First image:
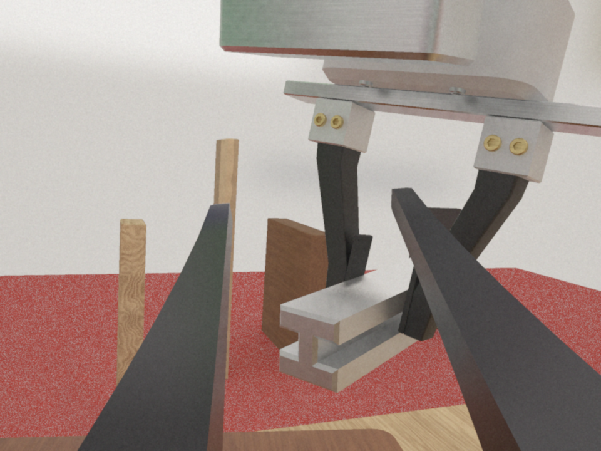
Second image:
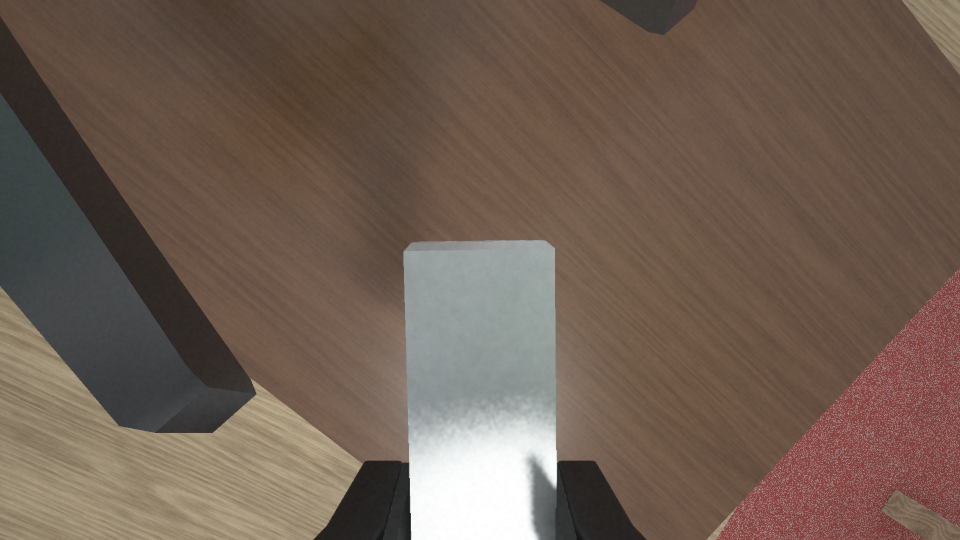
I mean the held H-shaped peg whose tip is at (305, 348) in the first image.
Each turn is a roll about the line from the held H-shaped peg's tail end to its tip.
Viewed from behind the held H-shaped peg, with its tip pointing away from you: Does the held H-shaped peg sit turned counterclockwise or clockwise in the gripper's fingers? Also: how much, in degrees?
clockwise, 6°

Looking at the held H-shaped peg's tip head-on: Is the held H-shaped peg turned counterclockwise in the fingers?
yes
